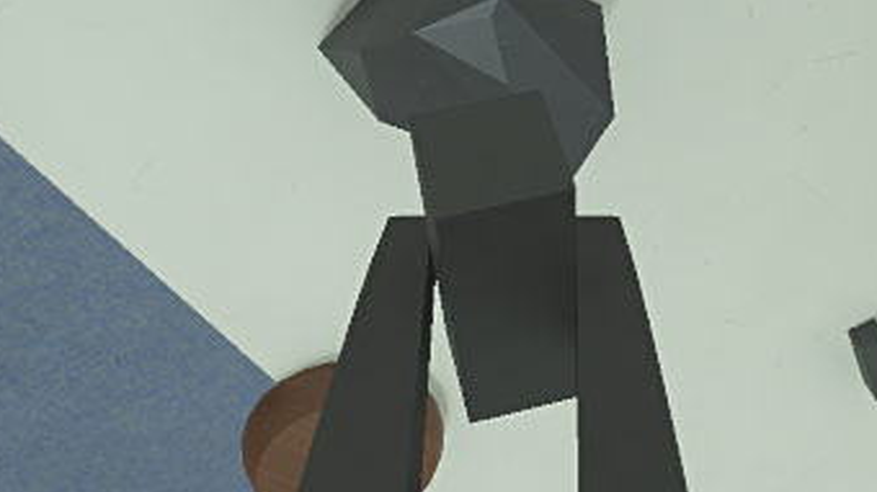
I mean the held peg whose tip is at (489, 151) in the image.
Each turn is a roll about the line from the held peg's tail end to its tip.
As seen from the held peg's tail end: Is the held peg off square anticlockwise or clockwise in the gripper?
Clockwise
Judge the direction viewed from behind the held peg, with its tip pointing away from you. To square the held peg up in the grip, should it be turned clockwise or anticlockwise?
Anticlockwise
